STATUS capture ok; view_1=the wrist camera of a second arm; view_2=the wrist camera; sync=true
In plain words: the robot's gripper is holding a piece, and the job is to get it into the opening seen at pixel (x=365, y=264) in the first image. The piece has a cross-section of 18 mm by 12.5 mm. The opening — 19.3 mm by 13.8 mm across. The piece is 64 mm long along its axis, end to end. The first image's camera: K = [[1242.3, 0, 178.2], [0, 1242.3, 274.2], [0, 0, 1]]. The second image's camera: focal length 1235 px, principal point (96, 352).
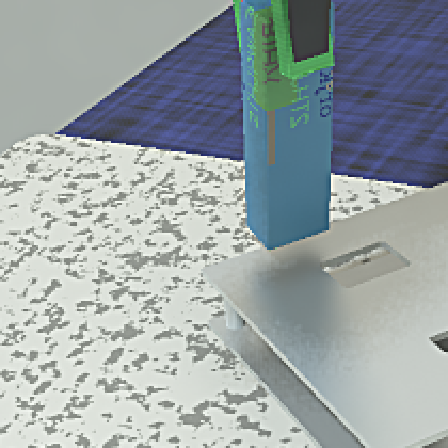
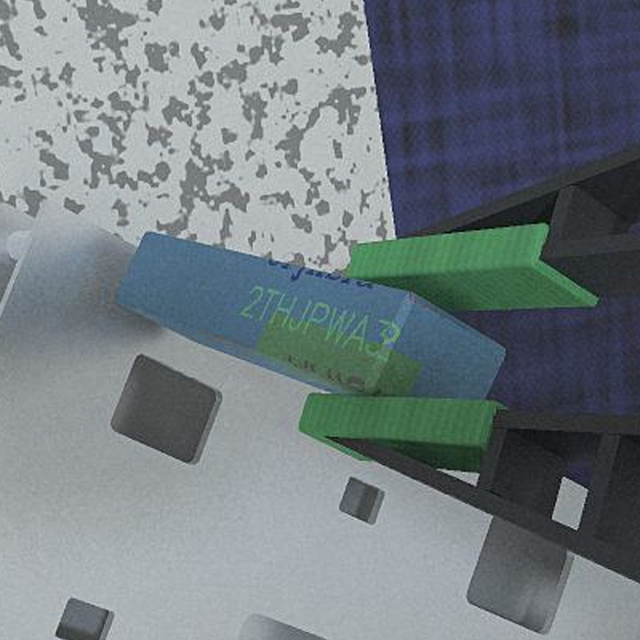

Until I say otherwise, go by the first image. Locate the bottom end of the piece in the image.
(287, 229)
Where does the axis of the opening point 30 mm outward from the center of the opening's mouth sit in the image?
(359, 157)
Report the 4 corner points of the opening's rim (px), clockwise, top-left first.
(317, 264), (383, 240), (413, 264), (345, 289)
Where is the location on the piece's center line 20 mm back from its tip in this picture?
(287, 164)
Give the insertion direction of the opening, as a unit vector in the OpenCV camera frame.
[0.12, 0.84, 0.53]
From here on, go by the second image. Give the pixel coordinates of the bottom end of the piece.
(170, 286)
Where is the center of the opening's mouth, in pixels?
(167, 410)
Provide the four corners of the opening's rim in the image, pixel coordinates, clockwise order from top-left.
(138, 350), (225, 393), (196, 467), (107, 428)
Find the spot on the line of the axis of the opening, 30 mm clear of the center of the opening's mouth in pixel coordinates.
(276, 433)
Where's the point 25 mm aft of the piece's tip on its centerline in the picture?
(255, 313)
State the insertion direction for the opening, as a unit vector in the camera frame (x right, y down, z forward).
[-0.48, -0.07, 0.87]
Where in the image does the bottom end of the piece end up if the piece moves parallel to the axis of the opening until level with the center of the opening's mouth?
(152, 286)
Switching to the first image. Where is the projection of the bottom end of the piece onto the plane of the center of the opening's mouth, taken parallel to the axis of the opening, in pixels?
(289, 248)
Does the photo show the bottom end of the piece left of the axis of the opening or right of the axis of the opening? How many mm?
left, 18.7 mm
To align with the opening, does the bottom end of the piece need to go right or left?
right
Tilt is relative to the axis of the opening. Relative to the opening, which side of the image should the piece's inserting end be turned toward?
Right
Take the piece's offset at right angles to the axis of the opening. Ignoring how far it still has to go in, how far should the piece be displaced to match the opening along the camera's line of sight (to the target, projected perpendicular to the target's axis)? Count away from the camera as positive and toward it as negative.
-10.1 mm
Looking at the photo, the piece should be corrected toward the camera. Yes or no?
Yes
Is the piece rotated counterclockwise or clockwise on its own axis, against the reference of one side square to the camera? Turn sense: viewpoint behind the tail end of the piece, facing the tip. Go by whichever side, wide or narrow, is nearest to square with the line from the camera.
counterclockwise
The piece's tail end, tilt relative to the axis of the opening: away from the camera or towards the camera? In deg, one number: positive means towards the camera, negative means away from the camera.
6
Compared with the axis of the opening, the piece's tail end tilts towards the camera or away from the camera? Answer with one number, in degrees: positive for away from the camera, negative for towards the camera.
-6
